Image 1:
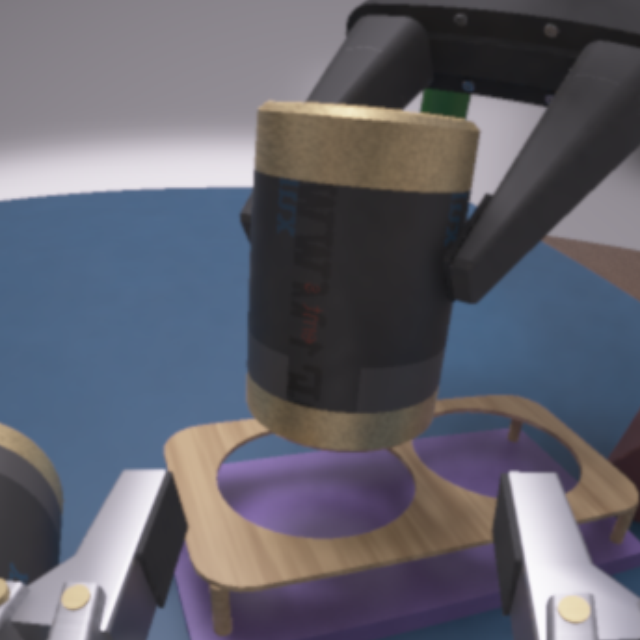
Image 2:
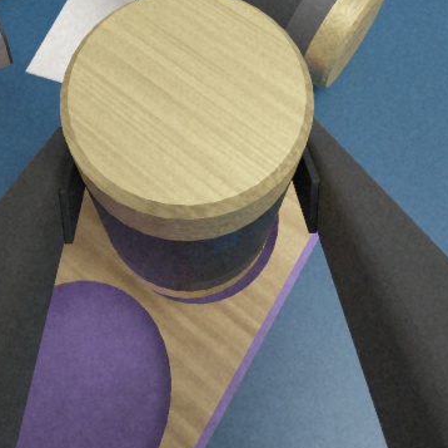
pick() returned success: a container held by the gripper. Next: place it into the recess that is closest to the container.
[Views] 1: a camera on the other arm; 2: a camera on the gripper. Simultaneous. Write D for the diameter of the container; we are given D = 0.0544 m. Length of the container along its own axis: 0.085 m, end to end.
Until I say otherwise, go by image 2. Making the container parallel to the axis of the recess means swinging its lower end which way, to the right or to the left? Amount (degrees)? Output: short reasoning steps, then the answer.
Lower end at (188, 207)
50 mm back along its center line: (187, 148)
If it were straight, that would be at (189, 149)
The difference has a component of 1.2 px to the left
At about 3.8 px/mm, that's 1.2 / 3.8 = 0.3 mm
Its back end leans asin(0.3 / 50) = 0° that way
=> 0 deg
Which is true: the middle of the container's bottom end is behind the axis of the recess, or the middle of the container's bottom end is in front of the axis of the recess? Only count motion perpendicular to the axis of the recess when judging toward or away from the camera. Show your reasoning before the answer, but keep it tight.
Image 2: lower end at (188, 207), recess at (196, 210)
Image 1: lower end at (340, 406), recess at (316, 474)
Let g be the gap along the axis, d the offset away from image 2's camera, and s the offset to the right in image 2
s ≈ -2.9 mm
In image 2 it looks 0.9 mm out along the axis: 0.28 g + 0.96 d + 0.02 s = 0.9
In image 1 it looks 20.3 mm out along the axis: 0.83 g - 0.45 d + 0.32 s = 20.3
Solving: g = 22.6 mm, d = -5.6 mm
=> In front
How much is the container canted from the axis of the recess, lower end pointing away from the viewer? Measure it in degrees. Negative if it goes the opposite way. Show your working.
If it were straight, the container would be seen about 17° from end-on
It's seen about 17° from end-on
Its back end leans 17 - 17 = 0°
=> 0
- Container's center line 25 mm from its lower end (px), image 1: (347, 327)
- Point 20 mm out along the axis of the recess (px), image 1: (320, 417)
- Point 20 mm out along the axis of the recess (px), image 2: (197, 193)
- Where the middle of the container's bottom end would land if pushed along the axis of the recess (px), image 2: (188, 226)
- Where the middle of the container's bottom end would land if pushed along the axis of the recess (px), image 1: (334, 470)
